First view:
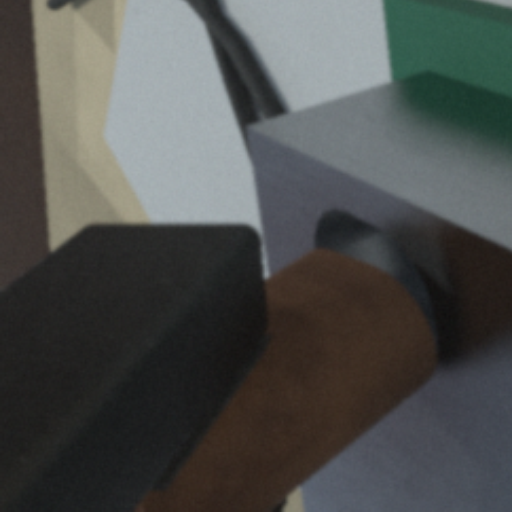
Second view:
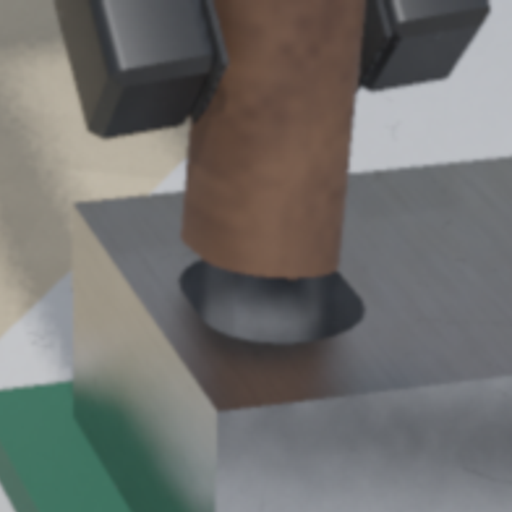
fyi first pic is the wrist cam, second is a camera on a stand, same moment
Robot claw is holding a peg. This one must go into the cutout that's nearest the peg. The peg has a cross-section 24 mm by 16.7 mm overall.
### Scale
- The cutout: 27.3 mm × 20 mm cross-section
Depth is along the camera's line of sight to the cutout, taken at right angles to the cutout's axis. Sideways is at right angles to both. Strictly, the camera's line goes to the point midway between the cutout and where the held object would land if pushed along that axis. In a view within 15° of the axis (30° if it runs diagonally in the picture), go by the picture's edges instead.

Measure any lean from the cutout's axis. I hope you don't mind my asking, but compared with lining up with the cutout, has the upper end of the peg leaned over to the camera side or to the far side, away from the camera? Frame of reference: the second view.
Far side
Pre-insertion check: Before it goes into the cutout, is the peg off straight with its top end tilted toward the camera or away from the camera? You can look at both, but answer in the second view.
Its top end is tilted 9° away from the camera.
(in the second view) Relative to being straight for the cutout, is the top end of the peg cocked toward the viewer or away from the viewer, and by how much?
Away from the viewer, 9°
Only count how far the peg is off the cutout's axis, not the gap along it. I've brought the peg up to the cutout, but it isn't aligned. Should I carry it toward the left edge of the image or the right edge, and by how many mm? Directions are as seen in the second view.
The right edge, 1.5 mm
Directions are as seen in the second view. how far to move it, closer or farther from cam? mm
closer, 4.3 mm
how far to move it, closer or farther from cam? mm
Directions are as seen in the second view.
closer, 4.3 mm
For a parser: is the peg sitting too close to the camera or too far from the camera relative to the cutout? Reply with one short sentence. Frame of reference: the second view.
It is too far from the camera.
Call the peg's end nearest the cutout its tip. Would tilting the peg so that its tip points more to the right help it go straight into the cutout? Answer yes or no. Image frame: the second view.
yes
